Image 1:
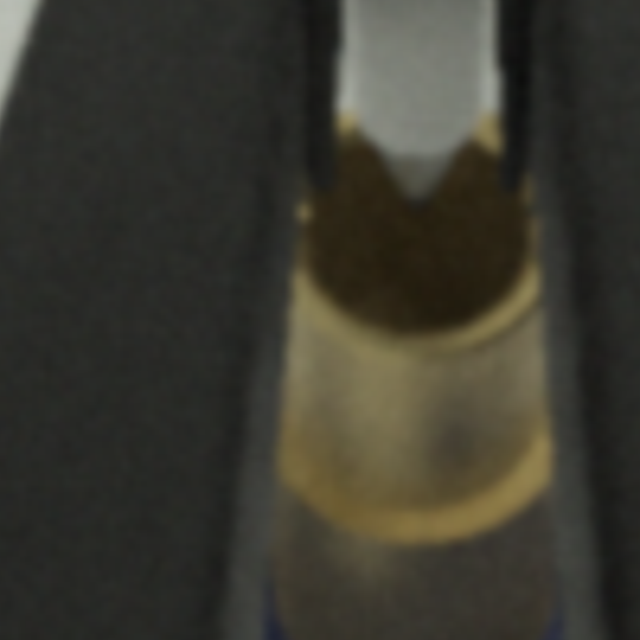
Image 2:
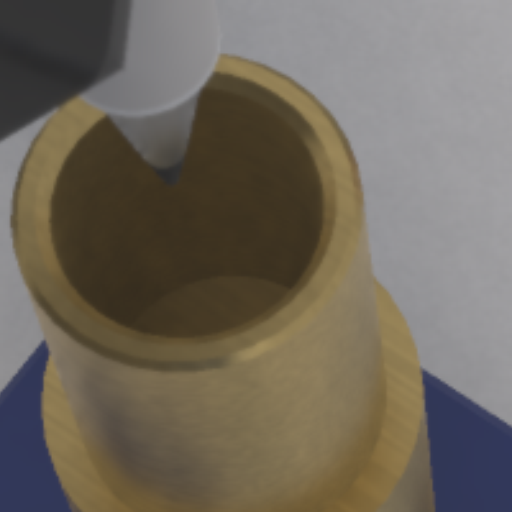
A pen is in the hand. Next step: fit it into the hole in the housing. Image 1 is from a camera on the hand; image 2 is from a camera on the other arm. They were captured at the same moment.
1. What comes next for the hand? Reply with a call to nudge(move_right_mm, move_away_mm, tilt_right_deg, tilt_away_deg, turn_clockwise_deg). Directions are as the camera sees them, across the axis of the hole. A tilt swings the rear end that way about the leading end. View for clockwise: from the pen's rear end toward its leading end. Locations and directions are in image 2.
nudge(0.3, -0.1, 0, 0, 0)

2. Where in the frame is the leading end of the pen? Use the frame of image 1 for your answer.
(417, 206)

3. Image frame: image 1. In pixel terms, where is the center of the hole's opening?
(417, 222)

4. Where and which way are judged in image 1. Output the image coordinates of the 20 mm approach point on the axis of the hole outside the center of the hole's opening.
(418, 63)

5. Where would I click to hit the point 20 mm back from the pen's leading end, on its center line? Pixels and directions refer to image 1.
(419, 42)

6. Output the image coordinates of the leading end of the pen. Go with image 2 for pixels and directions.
(171, 178)

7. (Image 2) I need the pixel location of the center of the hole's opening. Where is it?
(184, 204)

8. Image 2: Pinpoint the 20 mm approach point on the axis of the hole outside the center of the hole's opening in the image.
(137, 9)

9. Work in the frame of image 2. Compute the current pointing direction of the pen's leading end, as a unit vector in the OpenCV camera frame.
[0.14, 0.45, 0.88]

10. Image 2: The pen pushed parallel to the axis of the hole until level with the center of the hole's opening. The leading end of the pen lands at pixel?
(177, 204)

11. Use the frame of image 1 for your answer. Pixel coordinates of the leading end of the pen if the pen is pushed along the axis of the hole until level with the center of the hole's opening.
(417, 227)
